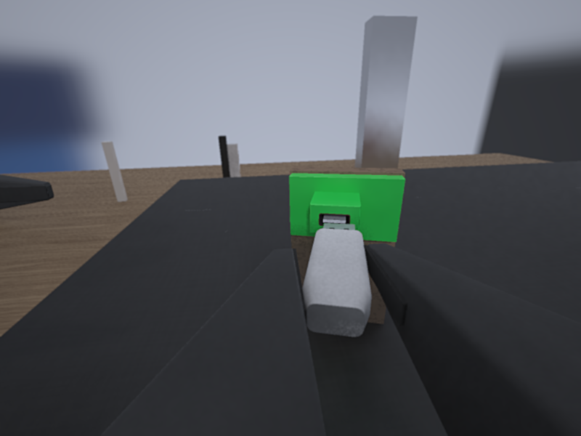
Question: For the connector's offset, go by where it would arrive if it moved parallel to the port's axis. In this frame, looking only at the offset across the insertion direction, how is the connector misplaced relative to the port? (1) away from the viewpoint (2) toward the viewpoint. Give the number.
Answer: 2
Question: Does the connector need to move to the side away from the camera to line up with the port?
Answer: Yes
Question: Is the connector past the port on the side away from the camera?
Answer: No
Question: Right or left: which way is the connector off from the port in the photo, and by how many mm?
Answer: Right, 2.3 mm
